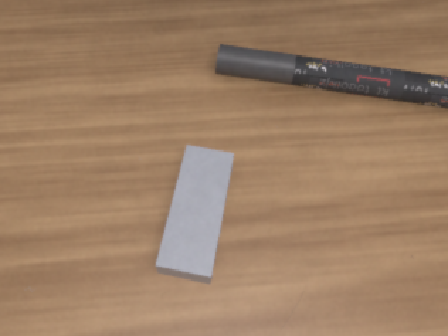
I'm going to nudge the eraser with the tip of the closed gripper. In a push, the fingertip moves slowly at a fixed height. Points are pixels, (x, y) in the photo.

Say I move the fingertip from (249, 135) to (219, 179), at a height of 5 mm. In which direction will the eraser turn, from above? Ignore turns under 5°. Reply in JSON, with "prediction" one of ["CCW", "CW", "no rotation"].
{"prediction": "no rotation"}
